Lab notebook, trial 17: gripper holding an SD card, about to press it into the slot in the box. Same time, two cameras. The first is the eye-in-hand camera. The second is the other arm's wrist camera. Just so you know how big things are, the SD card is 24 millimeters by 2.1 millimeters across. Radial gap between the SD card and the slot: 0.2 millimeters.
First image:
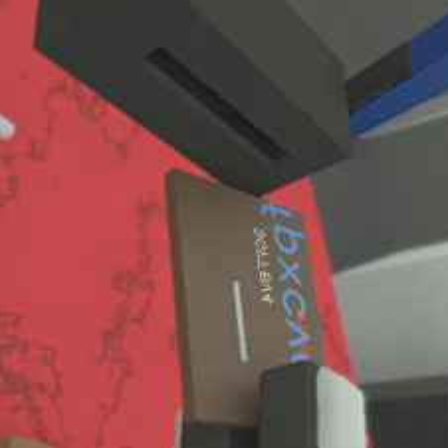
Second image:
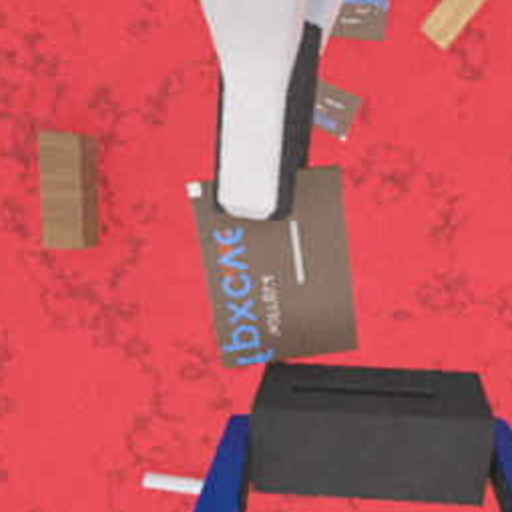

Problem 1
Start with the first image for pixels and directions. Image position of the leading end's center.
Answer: [238, 194]
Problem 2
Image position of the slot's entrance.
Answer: [222, 114]
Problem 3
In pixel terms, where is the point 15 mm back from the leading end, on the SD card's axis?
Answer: [250, 298]
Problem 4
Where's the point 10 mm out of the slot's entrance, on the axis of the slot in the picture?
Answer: [223, 183]
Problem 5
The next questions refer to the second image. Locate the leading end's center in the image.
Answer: [290, 357]
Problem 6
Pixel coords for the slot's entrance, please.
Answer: [361, 389]
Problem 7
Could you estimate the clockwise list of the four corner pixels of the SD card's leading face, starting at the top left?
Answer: [223, 364], [357, 345], [359, 350], [222, 369]
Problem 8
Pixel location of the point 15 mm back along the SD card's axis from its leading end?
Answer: [279, 276]
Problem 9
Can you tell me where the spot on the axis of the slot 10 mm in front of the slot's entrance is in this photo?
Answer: [364, 333]
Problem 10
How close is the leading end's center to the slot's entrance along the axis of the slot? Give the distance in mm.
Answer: 1.7 mm
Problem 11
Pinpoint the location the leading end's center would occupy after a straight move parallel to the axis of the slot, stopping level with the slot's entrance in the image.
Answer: [290, 366]
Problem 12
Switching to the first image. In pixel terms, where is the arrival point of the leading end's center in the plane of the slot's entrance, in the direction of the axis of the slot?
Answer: [238, 184]
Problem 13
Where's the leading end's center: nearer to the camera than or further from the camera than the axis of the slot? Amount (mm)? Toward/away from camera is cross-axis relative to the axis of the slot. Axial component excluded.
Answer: 14.4 mm further
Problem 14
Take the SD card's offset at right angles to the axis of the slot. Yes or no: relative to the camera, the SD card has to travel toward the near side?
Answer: Yes
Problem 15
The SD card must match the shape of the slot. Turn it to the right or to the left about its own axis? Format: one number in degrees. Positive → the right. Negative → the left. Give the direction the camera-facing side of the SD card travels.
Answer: +10
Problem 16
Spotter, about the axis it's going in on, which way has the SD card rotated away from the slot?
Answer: Counterclockwise
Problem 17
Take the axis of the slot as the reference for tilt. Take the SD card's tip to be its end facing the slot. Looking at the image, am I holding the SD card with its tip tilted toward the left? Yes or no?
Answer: Yes
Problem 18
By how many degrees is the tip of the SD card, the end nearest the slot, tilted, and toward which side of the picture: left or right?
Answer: 4° to the left
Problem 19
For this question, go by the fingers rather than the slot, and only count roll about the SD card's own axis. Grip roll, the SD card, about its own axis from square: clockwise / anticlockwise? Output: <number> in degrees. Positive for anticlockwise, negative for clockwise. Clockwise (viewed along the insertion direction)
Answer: +14
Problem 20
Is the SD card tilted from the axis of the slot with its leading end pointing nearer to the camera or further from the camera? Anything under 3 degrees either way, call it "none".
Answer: Nearer
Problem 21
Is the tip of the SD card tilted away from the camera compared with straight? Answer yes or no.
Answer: no
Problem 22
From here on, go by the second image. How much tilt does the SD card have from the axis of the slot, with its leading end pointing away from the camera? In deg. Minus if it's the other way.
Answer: -1
